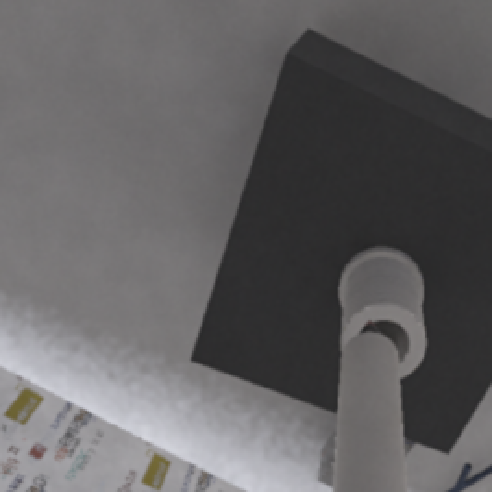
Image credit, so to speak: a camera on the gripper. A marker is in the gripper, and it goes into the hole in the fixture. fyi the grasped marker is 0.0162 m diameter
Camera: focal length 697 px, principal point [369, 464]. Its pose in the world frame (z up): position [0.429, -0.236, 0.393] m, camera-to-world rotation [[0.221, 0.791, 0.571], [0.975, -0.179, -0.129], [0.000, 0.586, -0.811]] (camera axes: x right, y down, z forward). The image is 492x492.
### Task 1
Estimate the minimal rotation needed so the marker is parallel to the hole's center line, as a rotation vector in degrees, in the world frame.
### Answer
[0, 0, 0]
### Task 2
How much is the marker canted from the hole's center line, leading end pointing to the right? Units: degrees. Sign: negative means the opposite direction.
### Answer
0
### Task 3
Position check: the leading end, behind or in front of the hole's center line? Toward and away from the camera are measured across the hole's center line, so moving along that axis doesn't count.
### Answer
in front
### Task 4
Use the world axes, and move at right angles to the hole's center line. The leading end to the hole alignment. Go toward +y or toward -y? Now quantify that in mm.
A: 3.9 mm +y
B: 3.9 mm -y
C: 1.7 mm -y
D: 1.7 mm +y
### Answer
D
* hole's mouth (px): [383, 344]
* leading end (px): [369, 322]
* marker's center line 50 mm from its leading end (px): [369, 403]
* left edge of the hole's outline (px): [357, 345]
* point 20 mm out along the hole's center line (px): [384, 373]
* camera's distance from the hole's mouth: 24.0 cm
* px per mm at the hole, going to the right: 2.9
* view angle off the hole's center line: 26 deg
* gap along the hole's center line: 9.8 mm
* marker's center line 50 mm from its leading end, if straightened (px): [369, 403]
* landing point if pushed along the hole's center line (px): [369, 309]
